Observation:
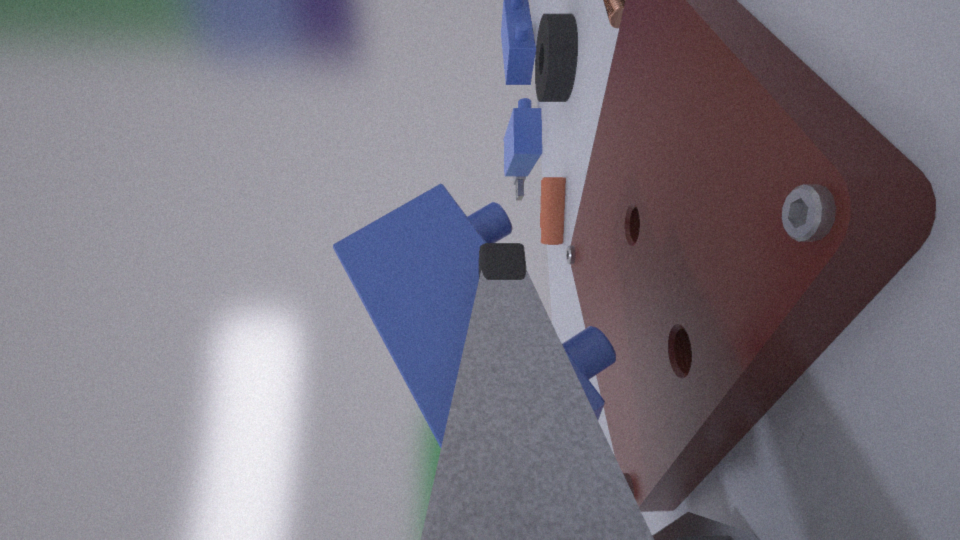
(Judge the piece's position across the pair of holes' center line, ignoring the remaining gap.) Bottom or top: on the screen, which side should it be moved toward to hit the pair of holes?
bottom
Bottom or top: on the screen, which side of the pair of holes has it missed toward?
top
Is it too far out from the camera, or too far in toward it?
Too far in toward the camera, 2.1 mm.
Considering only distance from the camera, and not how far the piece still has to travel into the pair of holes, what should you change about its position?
Move it farther from the camera
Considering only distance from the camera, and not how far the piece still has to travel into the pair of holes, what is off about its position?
It is too close to the camera
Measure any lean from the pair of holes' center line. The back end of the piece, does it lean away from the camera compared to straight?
No
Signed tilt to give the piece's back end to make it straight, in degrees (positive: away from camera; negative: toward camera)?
+6°
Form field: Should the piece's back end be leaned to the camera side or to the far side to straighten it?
The back end should be leaned 6° to the far side.
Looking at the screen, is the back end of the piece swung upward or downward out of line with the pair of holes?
downward
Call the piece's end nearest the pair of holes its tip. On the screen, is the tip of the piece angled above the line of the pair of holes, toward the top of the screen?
Yes
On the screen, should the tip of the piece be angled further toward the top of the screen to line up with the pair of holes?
No
